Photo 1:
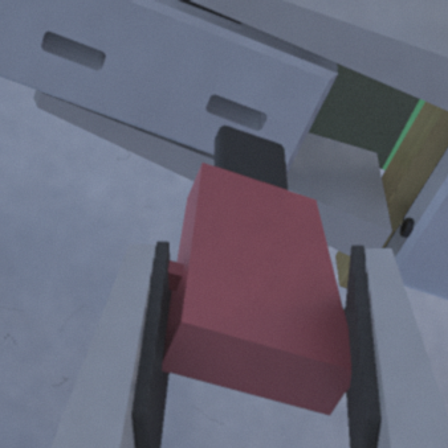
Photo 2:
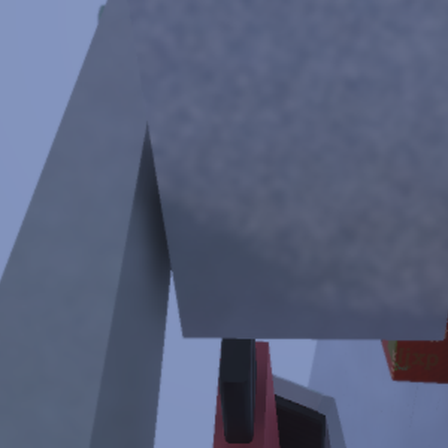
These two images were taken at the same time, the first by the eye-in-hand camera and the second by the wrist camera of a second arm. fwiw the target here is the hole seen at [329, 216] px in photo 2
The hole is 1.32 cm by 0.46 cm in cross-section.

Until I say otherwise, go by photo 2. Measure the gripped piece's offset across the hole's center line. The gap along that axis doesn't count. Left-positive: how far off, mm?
13 mm

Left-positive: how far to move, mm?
-13 mm

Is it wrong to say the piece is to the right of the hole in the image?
Yes

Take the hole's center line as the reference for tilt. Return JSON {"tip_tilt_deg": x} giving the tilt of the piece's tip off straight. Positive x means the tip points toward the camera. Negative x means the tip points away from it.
{"tip_tilt_deg": -3}

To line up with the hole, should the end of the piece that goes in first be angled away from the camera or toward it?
toward

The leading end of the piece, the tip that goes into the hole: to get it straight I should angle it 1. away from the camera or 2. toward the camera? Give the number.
2

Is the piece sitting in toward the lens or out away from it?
out
